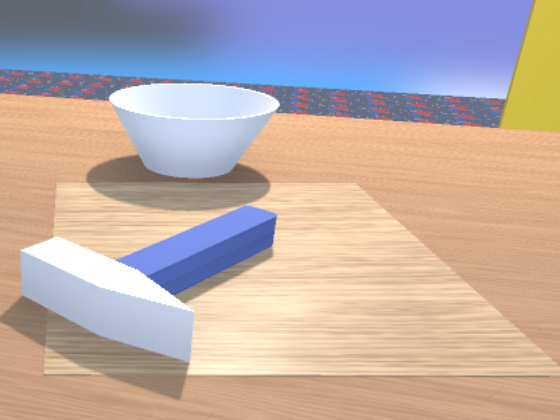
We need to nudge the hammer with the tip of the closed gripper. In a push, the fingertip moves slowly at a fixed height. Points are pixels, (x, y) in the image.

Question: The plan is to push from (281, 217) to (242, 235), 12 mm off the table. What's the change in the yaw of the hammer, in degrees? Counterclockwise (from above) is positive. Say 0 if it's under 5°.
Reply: 0
